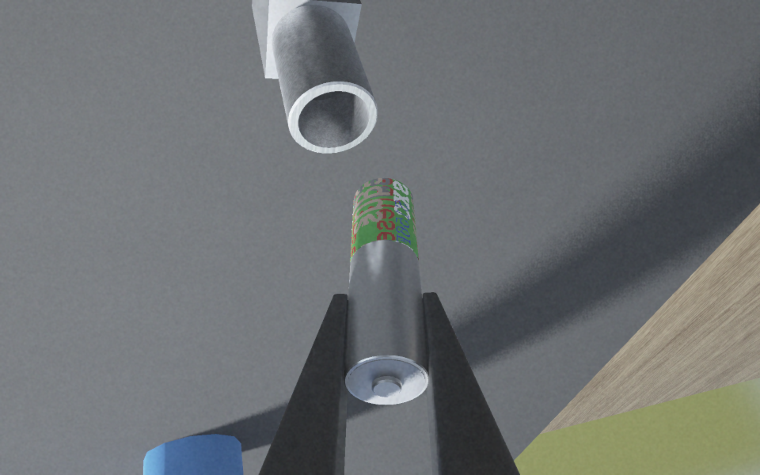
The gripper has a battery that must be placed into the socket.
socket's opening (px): (334, 120)
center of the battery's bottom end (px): (383, 201)
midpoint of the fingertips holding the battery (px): (385, 308)
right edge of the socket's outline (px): (368, 110)
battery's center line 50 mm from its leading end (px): (386, 383)
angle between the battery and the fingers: 0°
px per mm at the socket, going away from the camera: 3.6
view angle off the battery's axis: 37°
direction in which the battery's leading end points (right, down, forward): [-0.01, -0.66, 0.75]
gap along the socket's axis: 7.6 mm
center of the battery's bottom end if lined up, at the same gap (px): (341, 145)
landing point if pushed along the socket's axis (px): (376, 178)
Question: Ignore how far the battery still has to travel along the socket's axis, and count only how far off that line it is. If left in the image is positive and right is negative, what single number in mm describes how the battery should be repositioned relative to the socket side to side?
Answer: +5.2 mm
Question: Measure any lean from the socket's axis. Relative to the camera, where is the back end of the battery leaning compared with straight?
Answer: Toward the camera
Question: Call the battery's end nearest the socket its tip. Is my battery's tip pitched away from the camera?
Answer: Yes.
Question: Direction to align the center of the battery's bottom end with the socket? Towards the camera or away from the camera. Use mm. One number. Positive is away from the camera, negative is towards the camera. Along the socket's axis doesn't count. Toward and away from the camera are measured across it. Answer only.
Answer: -21.8
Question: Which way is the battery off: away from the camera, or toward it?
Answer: away
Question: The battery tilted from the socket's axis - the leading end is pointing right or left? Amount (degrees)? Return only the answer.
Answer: right, 11°
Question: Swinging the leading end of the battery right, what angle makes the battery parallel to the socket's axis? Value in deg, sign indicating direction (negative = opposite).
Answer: -11
